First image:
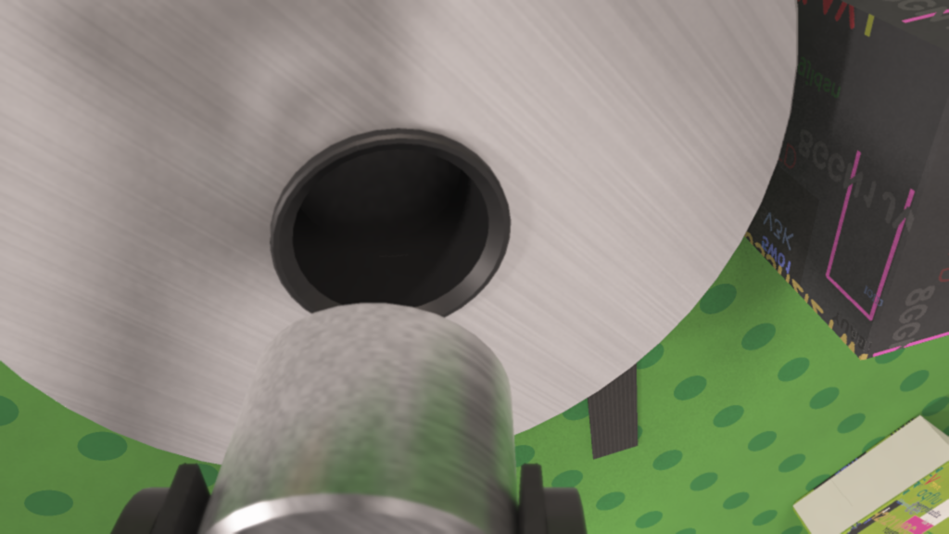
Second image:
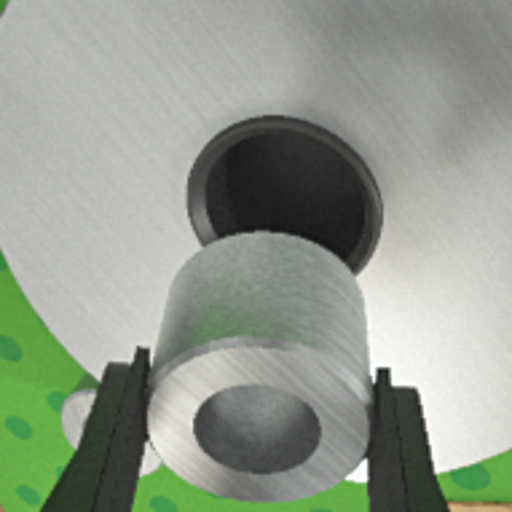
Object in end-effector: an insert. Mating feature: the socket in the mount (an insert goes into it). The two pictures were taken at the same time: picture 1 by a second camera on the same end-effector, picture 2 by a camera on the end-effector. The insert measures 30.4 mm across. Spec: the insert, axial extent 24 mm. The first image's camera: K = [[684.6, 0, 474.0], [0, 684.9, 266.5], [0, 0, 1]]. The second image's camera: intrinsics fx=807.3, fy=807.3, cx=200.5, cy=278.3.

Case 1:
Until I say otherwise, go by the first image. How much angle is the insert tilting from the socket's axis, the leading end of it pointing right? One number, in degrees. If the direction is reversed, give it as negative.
13.4
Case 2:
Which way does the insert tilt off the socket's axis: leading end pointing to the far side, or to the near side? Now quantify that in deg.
1.8° to the far side
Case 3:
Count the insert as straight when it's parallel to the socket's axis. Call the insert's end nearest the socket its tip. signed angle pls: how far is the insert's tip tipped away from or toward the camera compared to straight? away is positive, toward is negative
+1.8°
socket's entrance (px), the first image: [395, 245]
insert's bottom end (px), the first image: [383, 400]
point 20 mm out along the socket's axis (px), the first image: [417, 333]
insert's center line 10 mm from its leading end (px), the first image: [374, 471]
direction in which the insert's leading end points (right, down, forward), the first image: [0.00, -0.61, 0.79]
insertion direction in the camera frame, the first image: [-0.23, -0.60, 0.76]
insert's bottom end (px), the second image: [264, 315]
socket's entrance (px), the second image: [279, 215]
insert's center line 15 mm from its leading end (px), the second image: [259, 383]
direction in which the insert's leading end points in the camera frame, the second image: [0.11, -0.59, 0.80]
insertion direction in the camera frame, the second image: [0.34, -0.54, 0.77]
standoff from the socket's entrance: 30.1 mm
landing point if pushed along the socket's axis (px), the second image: [310, 219]
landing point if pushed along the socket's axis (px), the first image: [357, 252]
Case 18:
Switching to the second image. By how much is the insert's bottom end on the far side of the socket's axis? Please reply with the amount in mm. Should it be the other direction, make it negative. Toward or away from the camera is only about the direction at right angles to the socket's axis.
-2.2
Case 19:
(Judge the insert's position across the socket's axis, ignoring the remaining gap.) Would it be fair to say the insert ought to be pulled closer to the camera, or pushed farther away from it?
pushed
